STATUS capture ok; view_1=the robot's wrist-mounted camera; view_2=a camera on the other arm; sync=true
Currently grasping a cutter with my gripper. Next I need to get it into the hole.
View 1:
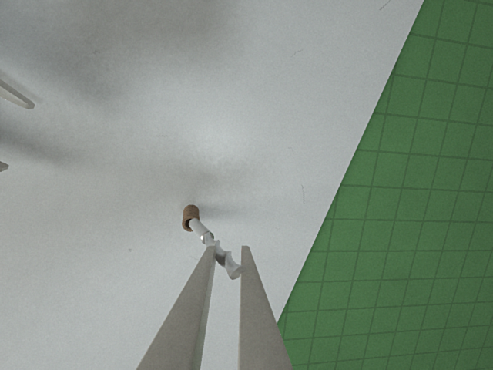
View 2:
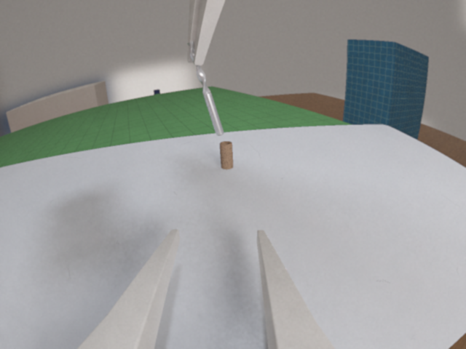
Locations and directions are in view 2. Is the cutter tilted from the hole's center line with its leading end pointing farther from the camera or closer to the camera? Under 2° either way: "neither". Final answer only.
Closer
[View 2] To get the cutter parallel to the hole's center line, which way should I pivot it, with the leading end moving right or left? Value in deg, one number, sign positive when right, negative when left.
-14
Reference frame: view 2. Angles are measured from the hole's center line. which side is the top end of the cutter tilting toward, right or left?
left
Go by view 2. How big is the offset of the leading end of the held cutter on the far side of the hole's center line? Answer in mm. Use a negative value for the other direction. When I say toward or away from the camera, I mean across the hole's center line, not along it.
0.7
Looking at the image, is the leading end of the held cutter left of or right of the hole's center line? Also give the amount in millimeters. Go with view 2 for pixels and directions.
Left, 4.0 mm
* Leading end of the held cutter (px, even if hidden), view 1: (194, 223)
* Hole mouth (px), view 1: (190, 224)
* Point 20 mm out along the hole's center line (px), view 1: (190, 237)
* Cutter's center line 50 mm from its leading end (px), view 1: (214, 246)
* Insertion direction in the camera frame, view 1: [-0.18, -0.23, 0.96]
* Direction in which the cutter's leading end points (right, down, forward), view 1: [-0.36, -0.05, 0.93]
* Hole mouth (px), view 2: (225, 142)
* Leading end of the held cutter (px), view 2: (220, 134)
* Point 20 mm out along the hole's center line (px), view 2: (224, 120)
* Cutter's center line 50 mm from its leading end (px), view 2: (201, 77)
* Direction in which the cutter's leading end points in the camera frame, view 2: [0.29, 0.88, 0.38]
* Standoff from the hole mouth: 7.3 mm
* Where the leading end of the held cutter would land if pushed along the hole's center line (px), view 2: (221, 142)
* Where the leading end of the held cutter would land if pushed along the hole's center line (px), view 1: (194, 219)
